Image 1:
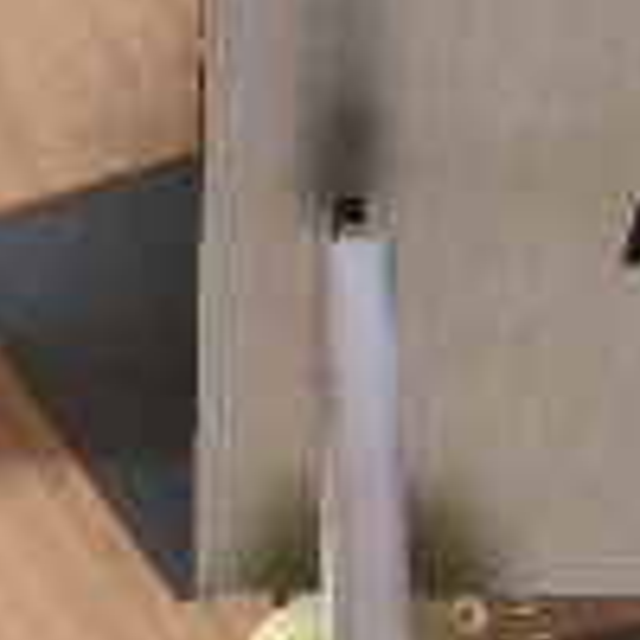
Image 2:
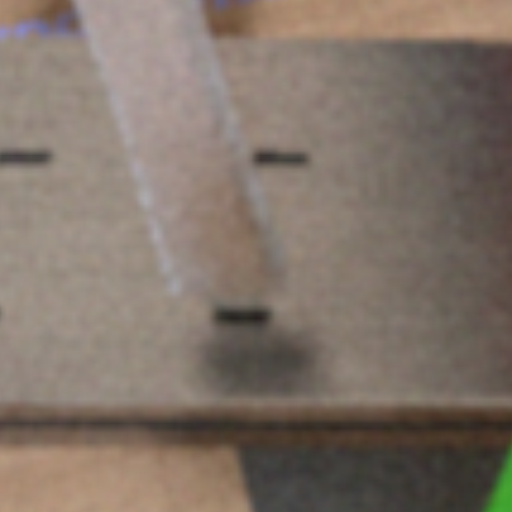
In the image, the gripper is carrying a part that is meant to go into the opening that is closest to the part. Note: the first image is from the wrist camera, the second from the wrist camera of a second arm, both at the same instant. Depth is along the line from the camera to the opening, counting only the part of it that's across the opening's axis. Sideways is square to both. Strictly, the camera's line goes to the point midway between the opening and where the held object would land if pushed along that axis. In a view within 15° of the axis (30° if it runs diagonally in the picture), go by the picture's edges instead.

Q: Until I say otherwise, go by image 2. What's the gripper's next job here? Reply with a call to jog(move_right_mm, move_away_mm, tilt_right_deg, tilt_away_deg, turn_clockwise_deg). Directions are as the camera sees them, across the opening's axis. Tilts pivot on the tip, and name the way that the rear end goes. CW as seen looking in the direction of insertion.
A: jog(-0.1, 0.1, 0, 0, 0)
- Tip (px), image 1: (348, 250)
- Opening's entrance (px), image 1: (348, 230)
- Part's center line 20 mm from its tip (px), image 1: (357, 441)
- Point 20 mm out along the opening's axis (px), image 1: (356, 419)
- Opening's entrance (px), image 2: (241, 315)
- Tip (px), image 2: (239, 303)
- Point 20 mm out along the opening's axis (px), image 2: (203, 199)
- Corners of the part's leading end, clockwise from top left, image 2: (213, 297), (268, 298), (265, 310), (210, 309)
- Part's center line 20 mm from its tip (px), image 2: (200, 186)
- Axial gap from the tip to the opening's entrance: 2 mm
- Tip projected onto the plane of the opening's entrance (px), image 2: (242, 315)
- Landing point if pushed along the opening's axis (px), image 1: (348, 231)
